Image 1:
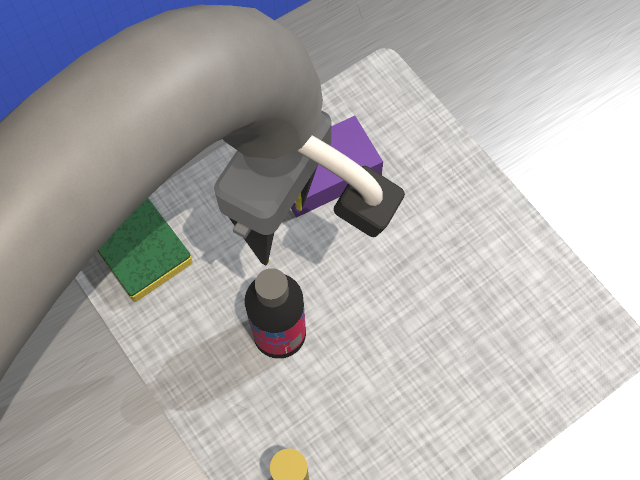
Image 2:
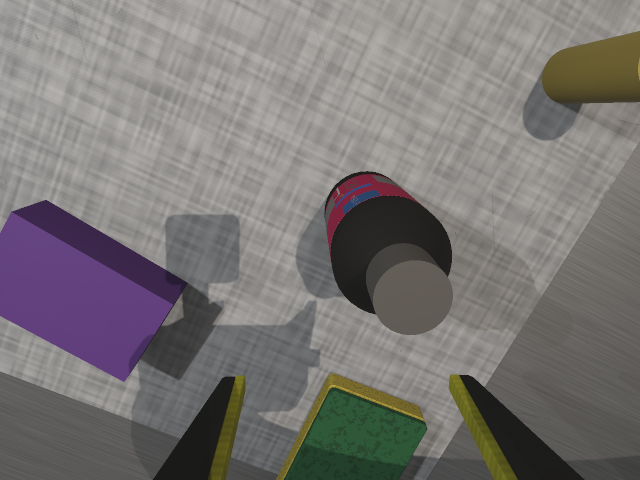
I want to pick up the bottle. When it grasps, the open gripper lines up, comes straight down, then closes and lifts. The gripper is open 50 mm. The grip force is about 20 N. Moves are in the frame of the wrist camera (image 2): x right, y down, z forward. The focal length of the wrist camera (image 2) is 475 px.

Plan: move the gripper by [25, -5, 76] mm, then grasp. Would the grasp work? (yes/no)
no

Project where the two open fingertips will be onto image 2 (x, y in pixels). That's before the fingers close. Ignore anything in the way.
[336, 314] and [459, 314]

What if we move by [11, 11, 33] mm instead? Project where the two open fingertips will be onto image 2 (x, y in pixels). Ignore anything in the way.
[297, 384] and [456, 383]
